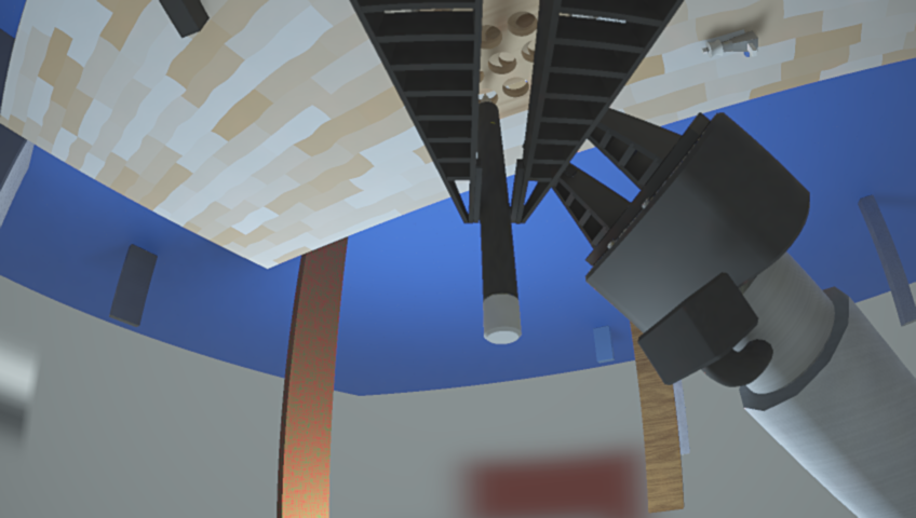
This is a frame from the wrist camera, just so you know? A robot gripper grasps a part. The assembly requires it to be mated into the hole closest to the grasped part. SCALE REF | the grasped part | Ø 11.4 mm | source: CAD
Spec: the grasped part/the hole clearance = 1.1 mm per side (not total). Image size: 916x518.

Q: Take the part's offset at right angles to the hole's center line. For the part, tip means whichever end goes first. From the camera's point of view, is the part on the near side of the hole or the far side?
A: The near side.

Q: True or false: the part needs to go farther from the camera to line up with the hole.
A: True

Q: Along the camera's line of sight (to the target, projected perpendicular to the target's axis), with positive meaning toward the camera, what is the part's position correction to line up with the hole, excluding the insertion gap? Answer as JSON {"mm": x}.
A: {"mm": -4.0}

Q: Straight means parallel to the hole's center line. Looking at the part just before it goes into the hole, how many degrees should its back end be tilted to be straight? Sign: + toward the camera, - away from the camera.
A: -8°

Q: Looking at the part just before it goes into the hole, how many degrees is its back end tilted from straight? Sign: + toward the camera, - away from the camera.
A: +8°

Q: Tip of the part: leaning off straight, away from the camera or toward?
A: Away
